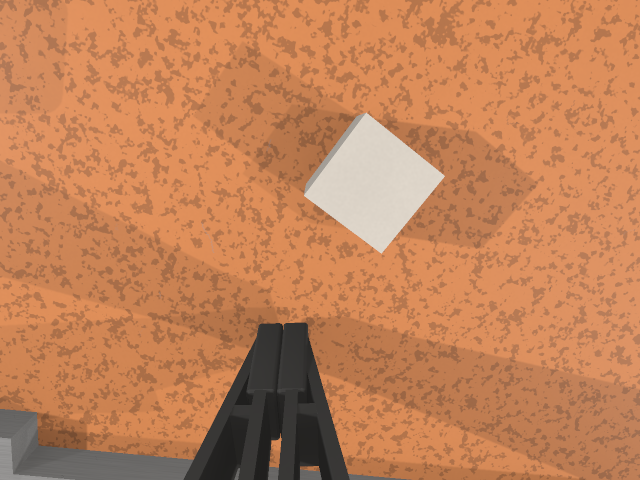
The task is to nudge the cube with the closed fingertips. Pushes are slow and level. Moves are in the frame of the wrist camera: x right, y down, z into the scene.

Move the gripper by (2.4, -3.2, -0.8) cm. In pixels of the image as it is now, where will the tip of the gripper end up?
(377, 226)

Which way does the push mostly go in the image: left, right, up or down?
up

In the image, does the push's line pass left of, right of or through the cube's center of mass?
Right of it

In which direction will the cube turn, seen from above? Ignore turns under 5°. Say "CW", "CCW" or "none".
CCW

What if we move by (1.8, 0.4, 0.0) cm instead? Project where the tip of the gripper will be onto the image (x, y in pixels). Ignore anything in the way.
(350, 358)

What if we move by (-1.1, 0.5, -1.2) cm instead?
(234, 377)
